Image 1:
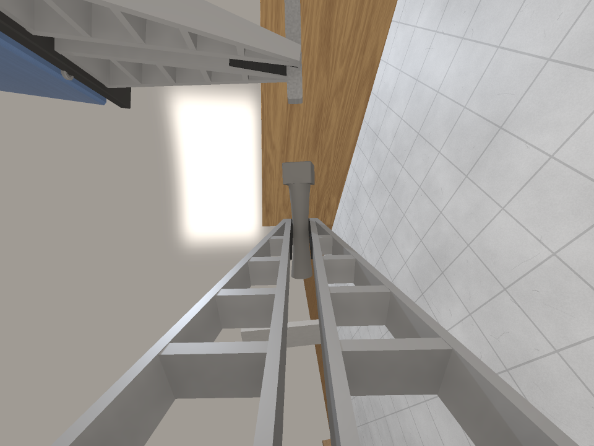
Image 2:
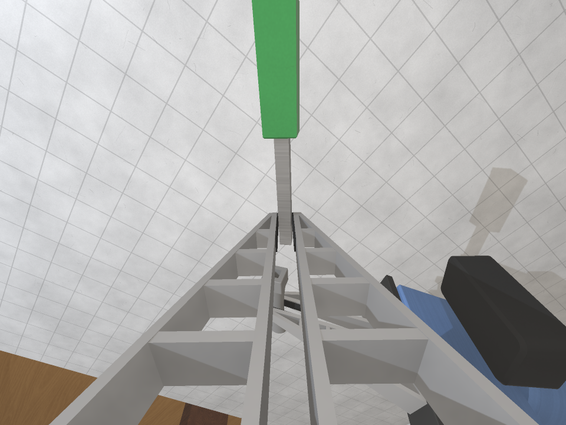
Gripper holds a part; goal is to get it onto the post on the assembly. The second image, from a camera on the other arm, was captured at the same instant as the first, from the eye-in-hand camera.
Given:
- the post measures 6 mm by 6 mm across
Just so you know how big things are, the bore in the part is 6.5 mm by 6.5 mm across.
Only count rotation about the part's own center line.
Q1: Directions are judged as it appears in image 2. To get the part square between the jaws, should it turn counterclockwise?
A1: Yes

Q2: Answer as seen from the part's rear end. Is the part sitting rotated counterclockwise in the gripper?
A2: Yes

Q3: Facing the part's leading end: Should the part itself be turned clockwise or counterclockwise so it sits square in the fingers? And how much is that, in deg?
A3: Counterclockwise, 10.7°

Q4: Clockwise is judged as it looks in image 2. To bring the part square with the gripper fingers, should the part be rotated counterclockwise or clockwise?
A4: Counterclockwise
